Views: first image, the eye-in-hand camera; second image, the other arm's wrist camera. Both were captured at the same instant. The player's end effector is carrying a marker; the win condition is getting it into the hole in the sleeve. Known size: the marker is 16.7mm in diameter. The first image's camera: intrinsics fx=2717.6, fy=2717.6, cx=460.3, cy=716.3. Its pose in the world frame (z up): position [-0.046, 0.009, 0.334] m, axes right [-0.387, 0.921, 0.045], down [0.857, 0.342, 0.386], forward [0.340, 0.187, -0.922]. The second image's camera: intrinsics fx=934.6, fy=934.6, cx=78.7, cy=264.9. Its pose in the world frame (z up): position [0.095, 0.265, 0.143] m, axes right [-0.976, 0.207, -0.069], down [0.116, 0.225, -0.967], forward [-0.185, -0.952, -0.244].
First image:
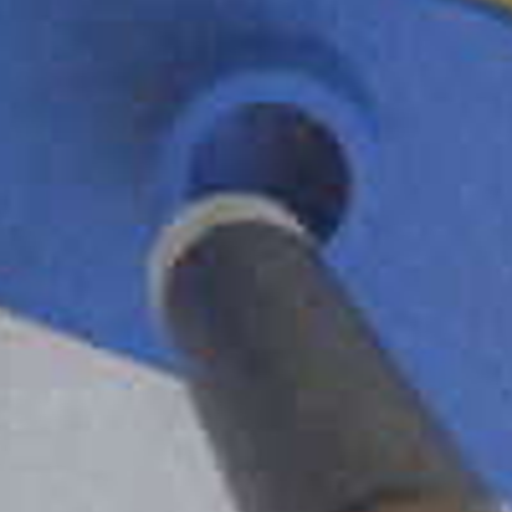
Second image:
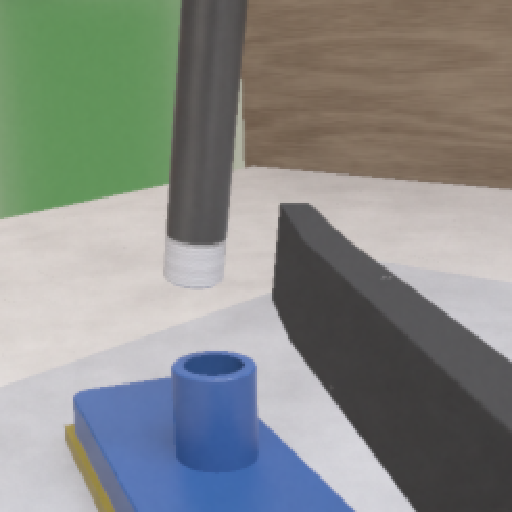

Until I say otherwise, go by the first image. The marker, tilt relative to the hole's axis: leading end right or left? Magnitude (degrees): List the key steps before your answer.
Leading end at (232, 276)
50 mm back along its center line: (308, 416)
If it were straight, that would be at (211, 424)
The difference has a component of 96.9 px right
At about 12.46 px/mm, that's 96.9 / 12.46 = 7.8 mm
Its rear end leans asin(7.8 / 50) = 9° that way, so its leading end points left
Answer: left, 9 deg
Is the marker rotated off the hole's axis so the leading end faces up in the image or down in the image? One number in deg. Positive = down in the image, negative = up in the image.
0
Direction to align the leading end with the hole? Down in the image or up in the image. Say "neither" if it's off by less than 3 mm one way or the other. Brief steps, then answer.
Leading end at (232, 276), hole at (269, 184)
Gap along the axis ≈ 25.6 mm
Pushed straight in, it lands at (240, 219)
Its miss has a component of 35.1 px down in the image
Scale that way ≈ 9.42 px/mm
Offset = 35.1 / 9.42 = 3.7 mm
Answer: up
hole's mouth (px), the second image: (213, 364)
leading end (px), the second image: (192, 279)
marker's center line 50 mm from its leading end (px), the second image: (206, 101)
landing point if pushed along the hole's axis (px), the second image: (196, 365)
